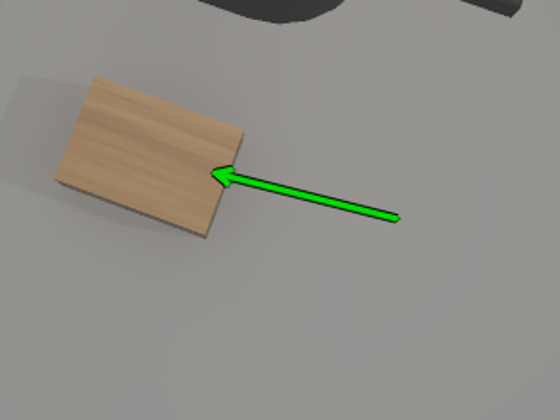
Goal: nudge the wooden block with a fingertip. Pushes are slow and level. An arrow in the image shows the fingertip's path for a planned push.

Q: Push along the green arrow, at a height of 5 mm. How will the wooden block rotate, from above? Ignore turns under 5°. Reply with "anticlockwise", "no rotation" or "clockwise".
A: no rotation

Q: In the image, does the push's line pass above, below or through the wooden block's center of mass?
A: Through it

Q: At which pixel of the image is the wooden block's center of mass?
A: (151, 158)

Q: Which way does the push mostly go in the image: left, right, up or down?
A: left
